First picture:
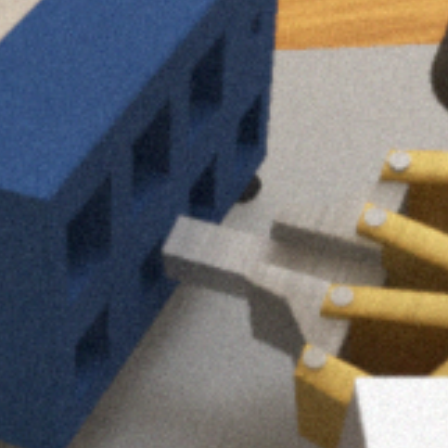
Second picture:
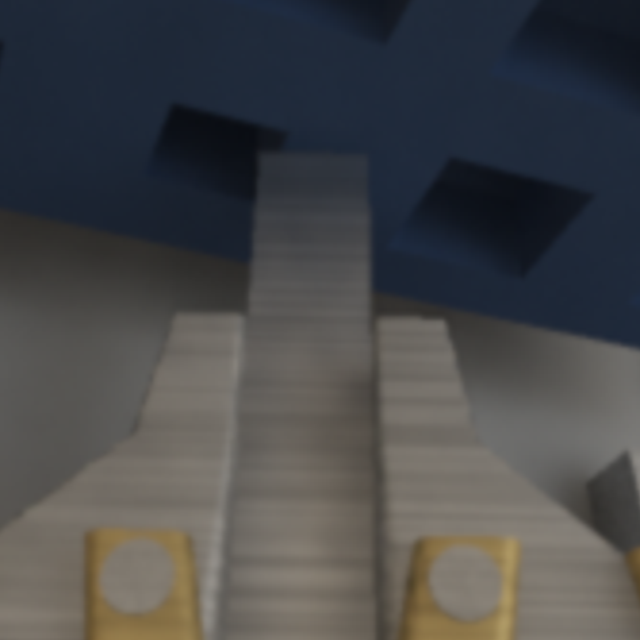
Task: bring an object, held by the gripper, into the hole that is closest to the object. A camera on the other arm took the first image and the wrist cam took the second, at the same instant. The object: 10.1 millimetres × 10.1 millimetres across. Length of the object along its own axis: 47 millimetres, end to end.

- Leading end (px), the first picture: (173,246)
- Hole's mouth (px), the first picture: (150,271)
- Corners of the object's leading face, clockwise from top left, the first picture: (179,215), (184,241), (167,277), (161,251)
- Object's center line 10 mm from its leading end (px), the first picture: (215,258)
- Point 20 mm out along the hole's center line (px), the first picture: (236,295)
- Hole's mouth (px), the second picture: (214,154)
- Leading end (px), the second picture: (312,186)
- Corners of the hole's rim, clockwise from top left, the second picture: (172,102), (289,132), (252,201), (142,175)
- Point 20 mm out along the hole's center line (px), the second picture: (194,341)
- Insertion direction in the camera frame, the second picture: [0.01, -0.72, 0.69]
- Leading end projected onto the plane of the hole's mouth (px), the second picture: (313,178)
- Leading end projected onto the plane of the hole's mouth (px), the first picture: (168,245)
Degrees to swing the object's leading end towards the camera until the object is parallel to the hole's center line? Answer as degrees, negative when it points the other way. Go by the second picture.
0
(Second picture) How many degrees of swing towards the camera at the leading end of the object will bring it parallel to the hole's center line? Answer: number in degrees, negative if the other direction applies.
0
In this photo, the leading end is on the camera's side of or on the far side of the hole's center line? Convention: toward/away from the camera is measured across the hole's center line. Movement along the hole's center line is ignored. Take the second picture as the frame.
Far side
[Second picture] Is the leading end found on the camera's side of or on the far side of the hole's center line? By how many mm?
2.6 mm to the far side
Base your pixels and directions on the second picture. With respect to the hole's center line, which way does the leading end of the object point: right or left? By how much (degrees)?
0°
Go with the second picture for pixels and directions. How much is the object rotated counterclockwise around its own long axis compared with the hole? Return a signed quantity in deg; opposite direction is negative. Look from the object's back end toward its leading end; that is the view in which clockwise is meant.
19
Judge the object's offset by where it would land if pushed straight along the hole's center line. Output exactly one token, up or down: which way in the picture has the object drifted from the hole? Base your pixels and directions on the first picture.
up
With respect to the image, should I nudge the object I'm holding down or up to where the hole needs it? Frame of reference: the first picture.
down
